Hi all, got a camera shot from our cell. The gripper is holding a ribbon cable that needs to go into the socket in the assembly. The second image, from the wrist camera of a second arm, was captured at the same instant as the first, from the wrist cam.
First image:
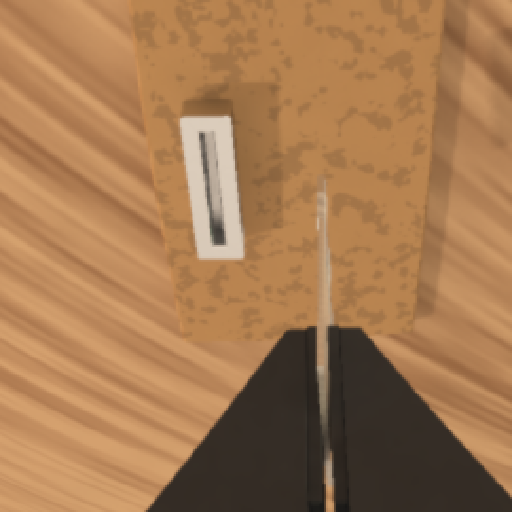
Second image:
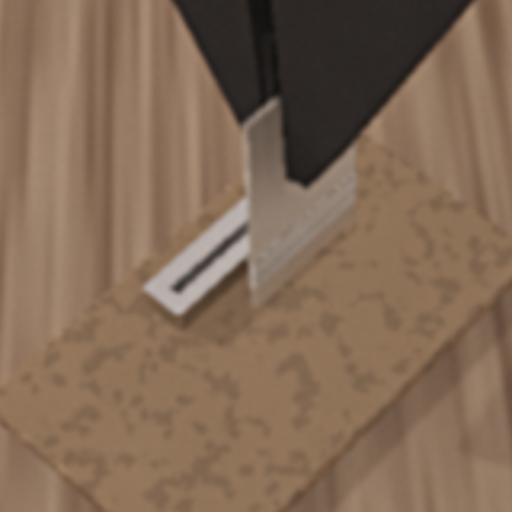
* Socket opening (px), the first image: (213, 193)
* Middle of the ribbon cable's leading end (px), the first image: (325, 239)
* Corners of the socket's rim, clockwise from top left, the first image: (200, 133), (212, 132), (225, 246), (214, 246)
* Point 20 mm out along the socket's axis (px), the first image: (205, 284)
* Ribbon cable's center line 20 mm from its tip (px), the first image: (325, 337)
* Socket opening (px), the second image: (225, 244)
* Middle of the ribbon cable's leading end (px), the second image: (304, 260)
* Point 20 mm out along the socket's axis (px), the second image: (217, 163)
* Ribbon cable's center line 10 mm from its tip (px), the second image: (303, 213)
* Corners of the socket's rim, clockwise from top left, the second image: (169, 286), (271, 196), (279, 203), (178, 293)
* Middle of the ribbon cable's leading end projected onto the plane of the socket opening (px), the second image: (304, 304)
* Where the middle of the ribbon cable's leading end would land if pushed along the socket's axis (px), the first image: (319, 190)
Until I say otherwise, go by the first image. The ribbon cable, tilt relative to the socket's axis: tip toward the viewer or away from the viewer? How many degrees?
4.4° away
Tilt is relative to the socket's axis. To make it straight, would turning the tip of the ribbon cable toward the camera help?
Yes
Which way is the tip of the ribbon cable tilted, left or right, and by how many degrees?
Right, 4.2 degrees
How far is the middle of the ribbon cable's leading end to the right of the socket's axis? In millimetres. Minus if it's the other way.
16.8
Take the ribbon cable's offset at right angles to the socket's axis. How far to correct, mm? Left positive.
16.8 mm
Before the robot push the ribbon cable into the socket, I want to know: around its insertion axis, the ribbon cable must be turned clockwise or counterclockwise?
Clockwise
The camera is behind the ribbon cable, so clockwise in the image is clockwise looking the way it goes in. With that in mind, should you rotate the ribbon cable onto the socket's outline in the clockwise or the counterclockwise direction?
Rotate it in the clockwise direction.
